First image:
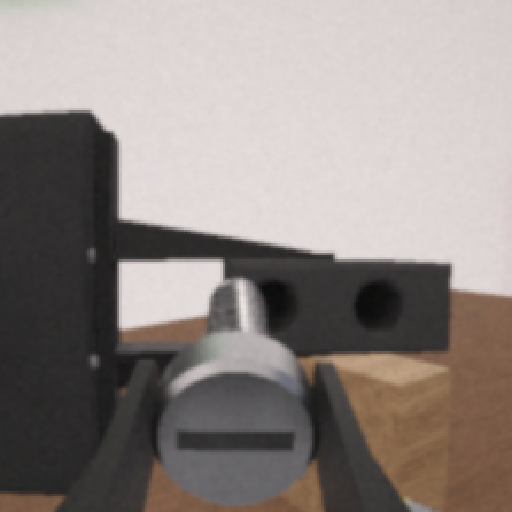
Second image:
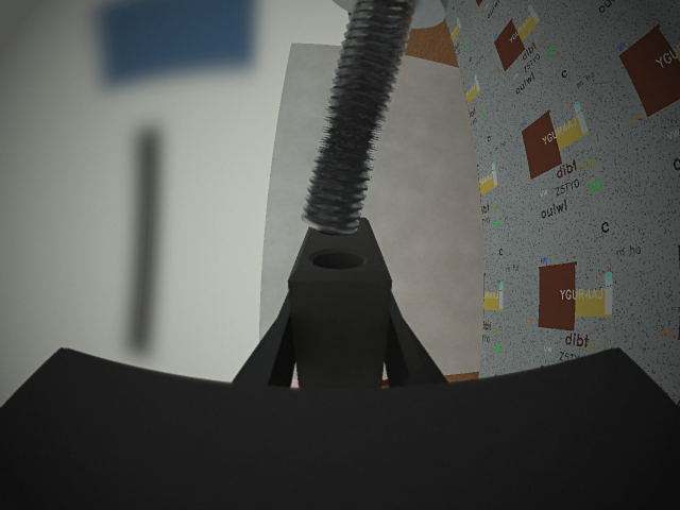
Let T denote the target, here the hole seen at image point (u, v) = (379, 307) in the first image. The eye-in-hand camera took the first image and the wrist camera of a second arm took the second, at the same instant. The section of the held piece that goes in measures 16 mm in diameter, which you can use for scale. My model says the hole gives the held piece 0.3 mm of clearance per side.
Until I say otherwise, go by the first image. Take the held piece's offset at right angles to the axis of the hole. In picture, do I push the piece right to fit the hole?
Yes
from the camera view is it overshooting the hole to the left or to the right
to the left
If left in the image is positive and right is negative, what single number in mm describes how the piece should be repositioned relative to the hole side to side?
-47.0 mm
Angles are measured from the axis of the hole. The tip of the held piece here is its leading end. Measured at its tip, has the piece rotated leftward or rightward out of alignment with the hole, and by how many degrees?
Rightward, 3°
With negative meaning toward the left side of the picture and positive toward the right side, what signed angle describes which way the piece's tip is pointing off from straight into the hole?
+3°
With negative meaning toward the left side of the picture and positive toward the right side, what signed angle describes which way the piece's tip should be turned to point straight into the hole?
-3°
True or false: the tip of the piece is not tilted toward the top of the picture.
False
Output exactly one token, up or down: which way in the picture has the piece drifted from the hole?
up
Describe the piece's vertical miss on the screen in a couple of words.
Too far up
